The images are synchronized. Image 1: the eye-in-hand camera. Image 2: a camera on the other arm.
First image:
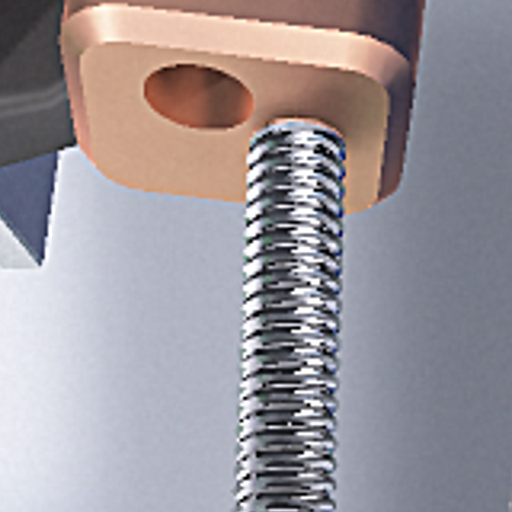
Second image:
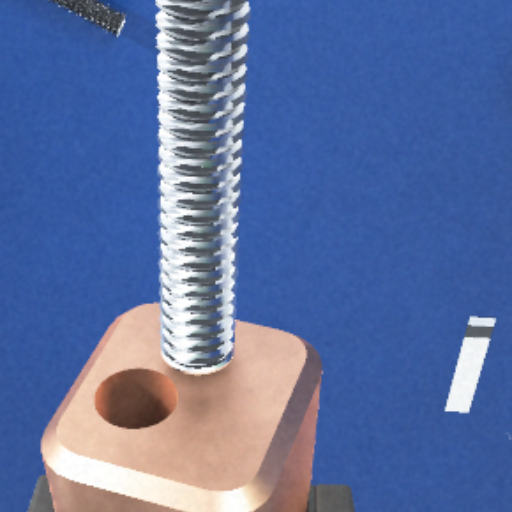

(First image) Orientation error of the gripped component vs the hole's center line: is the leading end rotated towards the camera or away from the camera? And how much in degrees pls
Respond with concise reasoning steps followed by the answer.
Leading end at (297, 142)
30 mm back along its center line: (284, 497)
If it were straight, that would be at (248, 493)
The difference has a component of 0.1 px away from the camera
At about 4.74 px/mm, that's 0.1 / 4.74 = 0.0 mm
Its tail end leans asin(0.0 / 30) = 0° that way
Final answer: 0 deg
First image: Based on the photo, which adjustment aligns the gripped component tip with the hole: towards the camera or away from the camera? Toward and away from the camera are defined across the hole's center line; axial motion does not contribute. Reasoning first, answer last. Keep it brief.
The first image: leading end at (297, 142), hole at (198, 98)
The second image: leading end at (197, 353), hole at (136, 397)
Let g be the gap along the axis, d the offset away from the first image's camera, and s the offset to the right in the first image
s ≈ 8.2 mm
In the first image it looks 1.9 mm out along the axis: 0.85 g + 0.53 d - 0.02 s = 1.9
In the second image it looks 7.0 mm across the axis (right is positive): 0.85 d + 0.53 s = 7.0
Solving: g = 0.5 mm, d = 3.1 mm
Final answer: Towards
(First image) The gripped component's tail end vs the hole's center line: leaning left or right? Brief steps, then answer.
Leading end at (297, 142)
30 mm back along its center line: (284, 497)
If it were straight, that would be at (248, 493)
The difference has a component of 36.0 px right
At about 13.21 px/mm, that's 36.0 / 13.21 = 2.7 mm
Its tail end leans asin(2.7 / 30) = 5° that way, so its leading end points left
Final answer: Right
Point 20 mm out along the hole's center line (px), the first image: (162, 332)
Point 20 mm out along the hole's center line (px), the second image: (119, 238)
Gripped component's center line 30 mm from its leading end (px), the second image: (201, 74)
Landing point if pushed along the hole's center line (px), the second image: (197, 356)
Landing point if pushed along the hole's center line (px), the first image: (298, 137)
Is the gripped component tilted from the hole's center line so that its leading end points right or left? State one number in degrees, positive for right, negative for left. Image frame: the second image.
-3
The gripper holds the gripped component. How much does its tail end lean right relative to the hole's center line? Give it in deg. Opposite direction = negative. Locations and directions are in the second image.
3
